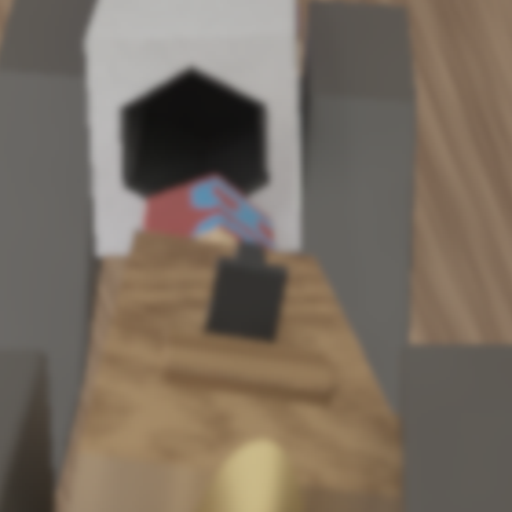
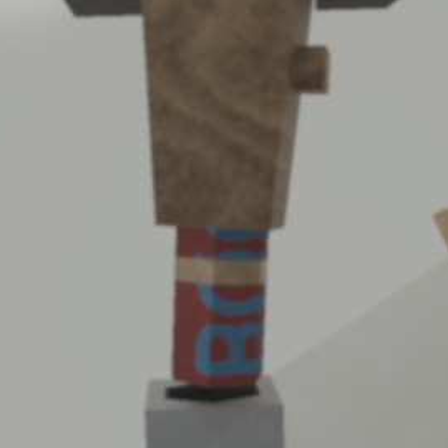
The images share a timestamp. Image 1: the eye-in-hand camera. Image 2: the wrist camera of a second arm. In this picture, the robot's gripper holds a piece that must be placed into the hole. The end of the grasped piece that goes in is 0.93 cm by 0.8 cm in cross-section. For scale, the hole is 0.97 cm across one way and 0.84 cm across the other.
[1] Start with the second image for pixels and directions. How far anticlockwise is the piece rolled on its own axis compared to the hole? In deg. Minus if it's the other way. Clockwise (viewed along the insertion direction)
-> -12.2
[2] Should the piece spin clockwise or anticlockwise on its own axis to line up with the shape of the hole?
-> Anticlockwise
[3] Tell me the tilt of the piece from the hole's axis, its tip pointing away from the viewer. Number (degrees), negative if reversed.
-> -0.6
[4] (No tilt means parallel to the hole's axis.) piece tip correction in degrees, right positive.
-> 3.5
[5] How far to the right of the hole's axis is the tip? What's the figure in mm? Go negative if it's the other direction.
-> 0.6
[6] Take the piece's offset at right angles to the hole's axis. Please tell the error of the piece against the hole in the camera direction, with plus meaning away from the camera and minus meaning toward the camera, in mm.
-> -5.5 mm
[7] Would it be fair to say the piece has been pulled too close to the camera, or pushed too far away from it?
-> pulled
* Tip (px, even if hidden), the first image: (202, 240)
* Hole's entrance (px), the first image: (194, 146)
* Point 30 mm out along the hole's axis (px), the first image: (166, 348)
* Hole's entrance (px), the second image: (211, 391)
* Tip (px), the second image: (217, 378)
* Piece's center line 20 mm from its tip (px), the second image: (225, 167)
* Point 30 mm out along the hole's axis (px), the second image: (203, 88)
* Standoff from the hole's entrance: 2.4 mm
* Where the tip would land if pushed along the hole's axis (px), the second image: (218, 403)
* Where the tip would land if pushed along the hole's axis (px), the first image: (204, 226)
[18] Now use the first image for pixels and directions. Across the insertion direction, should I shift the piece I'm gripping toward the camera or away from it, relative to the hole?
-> I should shift it toward the camera.
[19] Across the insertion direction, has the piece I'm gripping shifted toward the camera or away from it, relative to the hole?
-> It has shifted away from the camera.
